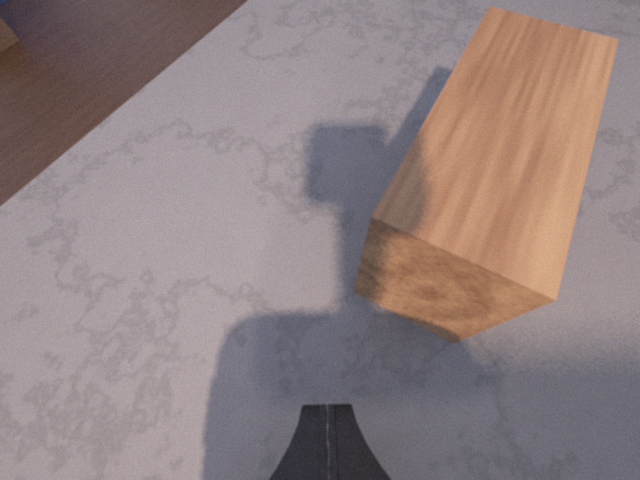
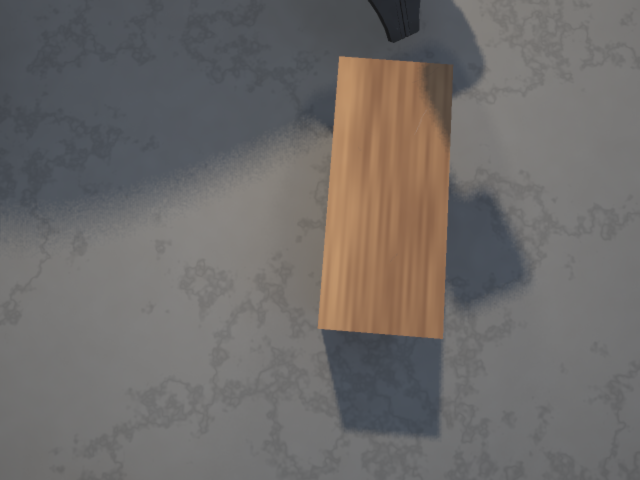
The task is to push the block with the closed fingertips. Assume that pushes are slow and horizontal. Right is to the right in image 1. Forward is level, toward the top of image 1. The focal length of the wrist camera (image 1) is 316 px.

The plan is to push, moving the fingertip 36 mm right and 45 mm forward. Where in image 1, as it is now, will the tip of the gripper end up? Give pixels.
[419, 275]

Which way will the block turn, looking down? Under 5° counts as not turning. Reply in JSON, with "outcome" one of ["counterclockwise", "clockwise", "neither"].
{"outcome": "neither"}
